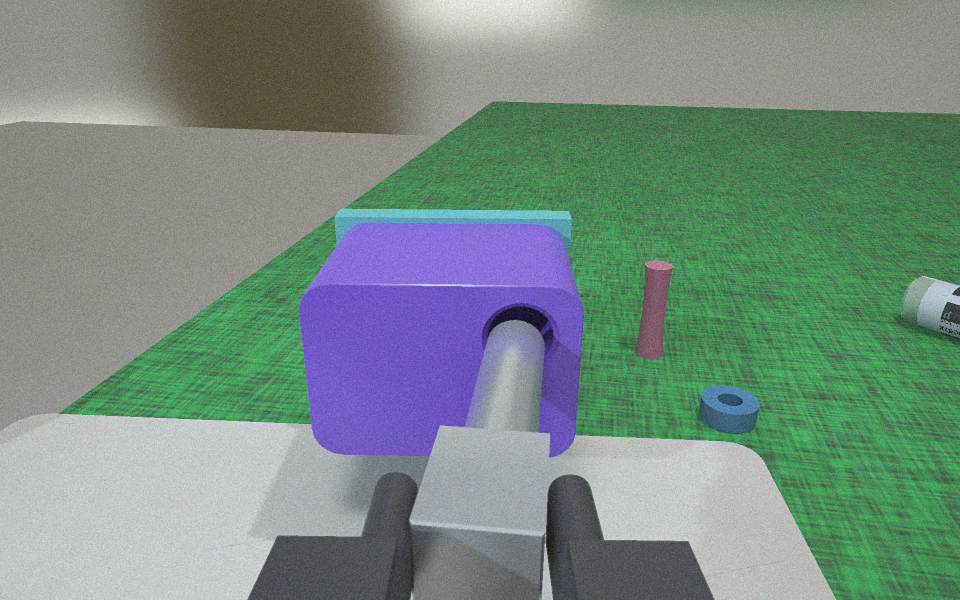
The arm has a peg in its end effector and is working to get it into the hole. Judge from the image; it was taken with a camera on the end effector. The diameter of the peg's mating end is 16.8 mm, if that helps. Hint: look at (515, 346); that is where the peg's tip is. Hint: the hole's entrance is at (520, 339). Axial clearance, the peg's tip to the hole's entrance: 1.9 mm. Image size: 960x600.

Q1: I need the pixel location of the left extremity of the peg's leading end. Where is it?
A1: (486, 347)
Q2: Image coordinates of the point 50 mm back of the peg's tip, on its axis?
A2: (498, 446)
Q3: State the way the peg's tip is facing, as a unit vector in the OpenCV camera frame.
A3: [0.12, -0.37, 0.92]
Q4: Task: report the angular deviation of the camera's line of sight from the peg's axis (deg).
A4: 26 deg
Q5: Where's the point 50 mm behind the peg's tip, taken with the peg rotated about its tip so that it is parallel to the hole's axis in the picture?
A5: (521, 450)
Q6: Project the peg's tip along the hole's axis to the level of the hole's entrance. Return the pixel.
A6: (515, 343)
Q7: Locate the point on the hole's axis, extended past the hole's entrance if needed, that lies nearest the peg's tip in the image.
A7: (520, 342)
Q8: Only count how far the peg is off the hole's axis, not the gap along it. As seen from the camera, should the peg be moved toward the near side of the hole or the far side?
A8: near
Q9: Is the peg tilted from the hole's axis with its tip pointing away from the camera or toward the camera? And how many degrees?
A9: Away, 1 deg
